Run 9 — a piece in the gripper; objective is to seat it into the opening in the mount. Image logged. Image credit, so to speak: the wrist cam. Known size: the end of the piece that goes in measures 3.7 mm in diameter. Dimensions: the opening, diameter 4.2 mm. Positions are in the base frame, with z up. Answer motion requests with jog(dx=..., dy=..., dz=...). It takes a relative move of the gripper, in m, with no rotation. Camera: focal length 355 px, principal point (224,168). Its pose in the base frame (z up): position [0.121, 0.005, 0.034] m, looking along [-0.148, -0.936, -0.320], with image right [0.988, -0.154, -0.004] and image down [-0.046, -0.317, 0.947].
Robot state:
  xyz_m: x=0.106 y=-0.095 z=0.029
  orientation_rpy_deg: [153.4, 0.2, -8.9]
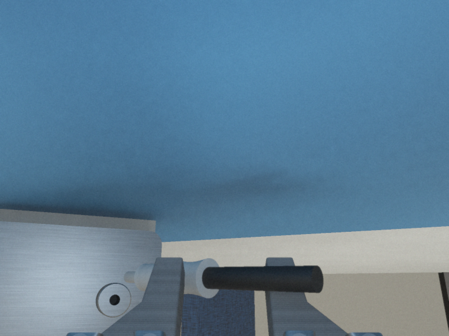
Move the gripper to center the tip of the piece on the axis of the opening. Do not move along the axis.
jog(dx=0.000, dy=0.000, dz=0.008)
